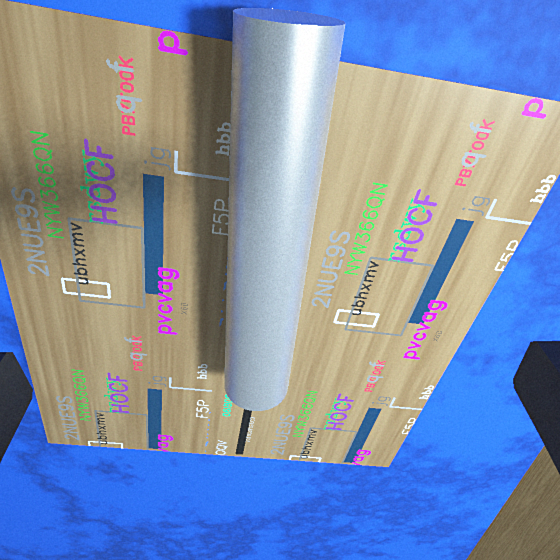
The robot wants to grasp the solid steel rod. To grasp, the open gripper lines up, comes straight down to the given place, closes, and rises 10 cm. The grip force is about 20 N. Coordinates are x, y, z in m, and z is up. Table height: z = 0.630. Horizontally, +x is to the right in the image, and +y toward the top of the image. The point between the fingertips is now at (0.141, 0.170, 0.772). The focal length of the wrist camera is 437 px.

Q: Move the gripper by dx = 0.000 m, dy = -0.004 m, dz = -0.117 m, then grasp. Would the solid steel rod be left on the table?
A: Yes.
